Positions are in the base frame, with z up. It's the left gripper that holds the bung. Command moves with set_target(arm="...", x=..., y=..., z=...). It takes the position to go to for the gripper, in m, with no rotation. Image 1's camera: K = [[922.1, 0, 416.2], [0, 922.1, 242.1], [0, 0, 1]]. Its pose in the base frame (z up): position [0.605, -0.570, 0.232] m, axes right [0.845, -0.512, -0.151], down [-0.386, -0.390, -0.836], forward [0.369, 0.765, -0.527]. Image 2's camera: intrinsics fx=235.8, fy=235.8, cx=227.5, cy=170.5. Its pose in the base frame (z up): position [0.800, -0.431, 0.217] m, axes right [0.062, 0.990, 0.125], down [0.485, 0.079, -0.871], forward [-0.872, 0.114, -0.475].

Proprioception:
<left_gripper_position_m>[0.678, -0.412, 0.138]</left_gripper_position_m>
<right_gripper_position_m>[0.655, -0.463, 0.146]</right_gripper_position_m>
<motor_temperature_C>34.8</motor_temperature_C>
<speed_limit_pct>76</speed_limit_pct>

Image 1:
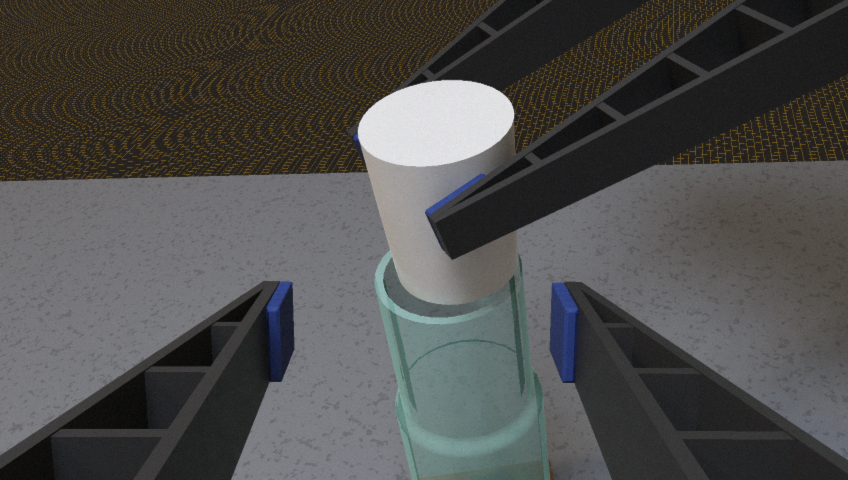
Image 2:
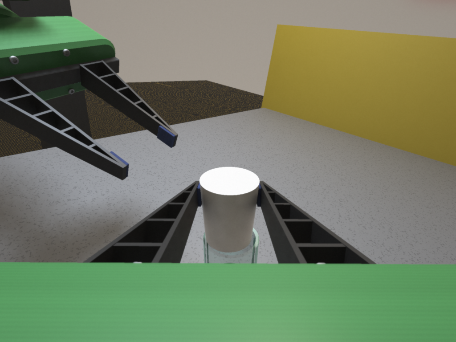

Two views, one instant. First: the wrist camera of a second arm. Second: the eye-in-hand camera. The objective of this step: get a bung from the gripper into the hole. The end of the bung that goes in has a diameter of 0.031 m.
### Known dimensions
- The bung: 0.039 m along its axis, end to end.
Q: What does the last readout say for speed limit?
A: 76%
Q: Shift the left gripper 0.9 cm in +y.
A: set_target(arm="left", x=0.678, y=-0.403, z=0.138)
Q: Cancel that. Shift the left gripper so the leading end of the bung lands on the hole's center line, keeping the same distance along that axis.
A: set_target(arm="left", x=0.676, y=-0.410, z=0.138)
